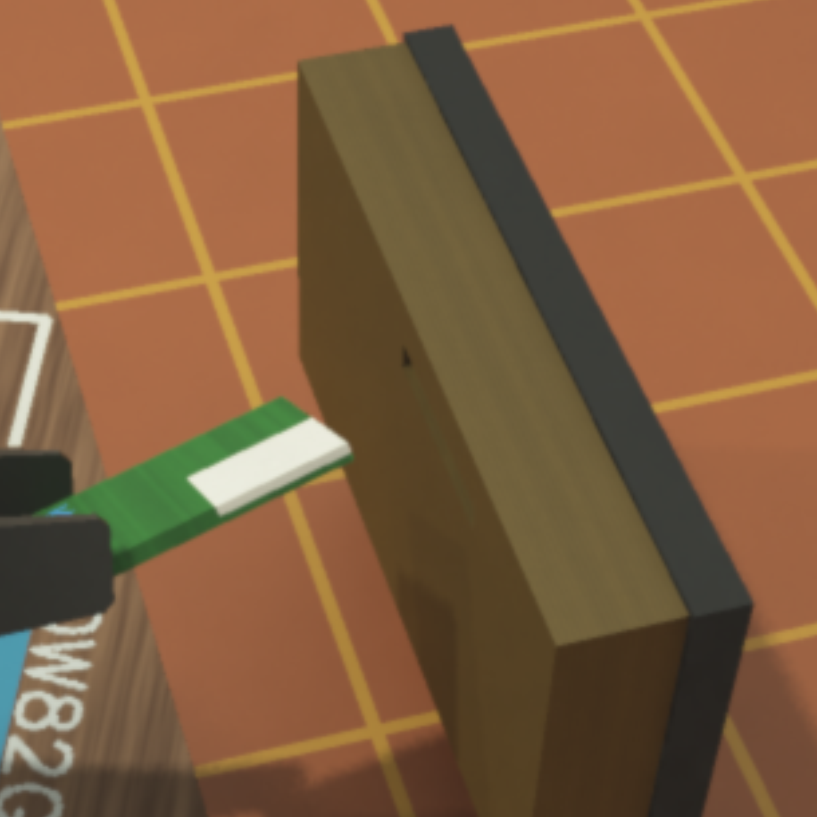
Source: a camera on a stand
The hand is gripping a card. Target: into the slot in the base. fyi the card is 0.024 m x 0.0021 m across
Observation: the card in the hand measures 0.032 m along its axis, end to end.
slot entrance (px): (437, 434)
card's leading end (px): (317, 426)
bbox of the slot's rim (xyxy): [402, 344, 474, 530]
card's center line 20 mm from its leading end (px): (152, 505)
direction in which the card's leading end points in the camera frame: [0.88, -0.44, 0.17]
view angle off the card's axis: 79°
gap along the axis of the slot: 12 mm
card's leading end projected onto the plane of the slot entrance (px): (426, 404)
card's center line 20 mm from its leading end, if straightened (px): (138, 462)
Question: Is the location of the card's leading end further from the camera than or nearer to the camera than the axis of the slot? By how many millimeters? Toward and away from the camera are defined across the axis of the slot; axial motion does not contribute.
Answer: further, 2 mm
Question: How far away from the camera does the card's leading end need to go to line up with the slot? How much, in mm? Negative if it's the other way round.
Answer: -2
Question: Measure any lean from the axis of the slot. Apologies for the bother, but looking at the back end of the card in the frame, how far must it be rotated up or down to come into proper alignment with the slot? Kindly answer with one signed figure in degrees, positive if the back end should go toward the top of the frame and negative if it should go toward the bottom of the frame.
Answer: +14°
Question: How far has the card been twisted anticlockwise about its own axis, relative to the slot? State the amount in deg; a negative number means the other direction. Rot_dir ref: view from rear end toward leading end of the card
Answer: 32
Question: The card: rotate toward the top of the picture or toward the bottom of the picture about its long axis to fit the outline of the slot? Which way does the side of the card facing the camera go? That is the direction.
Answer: down
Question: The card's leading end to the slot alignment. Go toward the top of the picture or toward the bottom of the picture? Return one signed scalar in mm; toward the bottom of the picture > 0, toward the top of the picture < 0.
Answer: 4
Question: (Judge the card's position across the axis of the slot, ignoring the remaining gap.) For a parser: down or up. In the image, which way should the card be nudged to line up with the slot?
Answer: down
